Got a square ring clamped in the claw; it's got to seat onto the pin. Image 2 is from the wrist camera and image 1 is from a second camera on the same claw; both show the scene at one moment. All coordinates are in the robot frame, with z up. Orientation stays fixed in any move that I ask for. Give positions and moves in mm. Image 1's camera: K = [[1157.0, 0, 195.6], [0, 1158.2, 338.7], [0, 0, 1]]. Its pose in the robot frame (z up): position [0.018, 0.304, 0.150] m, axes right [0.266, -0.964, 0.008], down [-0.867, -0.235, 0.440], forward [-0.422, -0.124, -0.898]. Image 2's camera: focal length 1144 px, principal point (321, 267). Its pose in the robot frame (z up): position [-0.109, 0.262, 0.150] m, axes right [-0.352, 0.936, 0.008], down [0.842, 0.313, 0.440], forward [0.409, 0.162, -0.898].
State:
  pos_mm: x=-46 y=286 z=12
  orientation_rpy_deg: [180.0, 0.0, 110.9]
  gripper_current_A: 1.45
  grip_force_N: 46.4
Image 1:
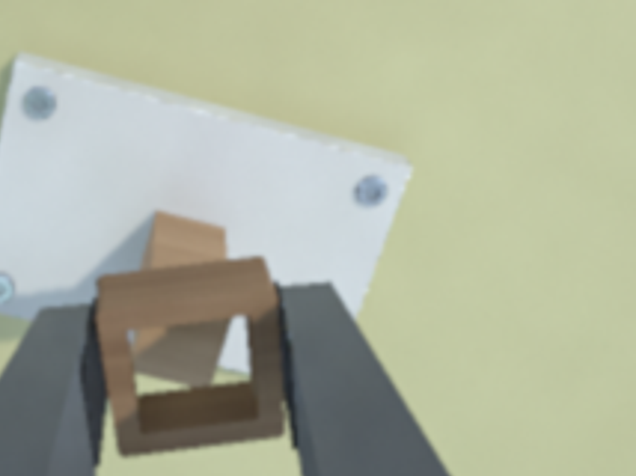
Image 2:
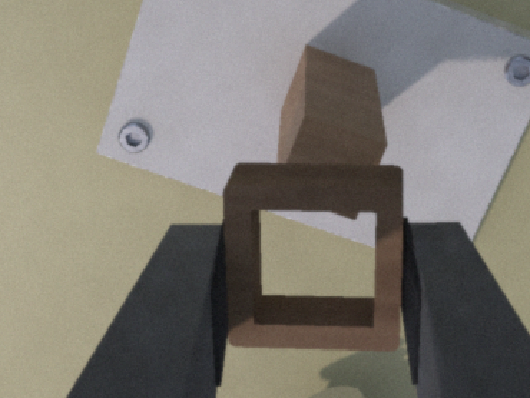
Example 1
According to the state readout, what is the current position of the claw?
x=-46 y=286 z=12
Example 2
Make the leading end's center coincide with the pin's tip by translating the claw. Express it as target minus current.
x=-7 y=-1 z=-11
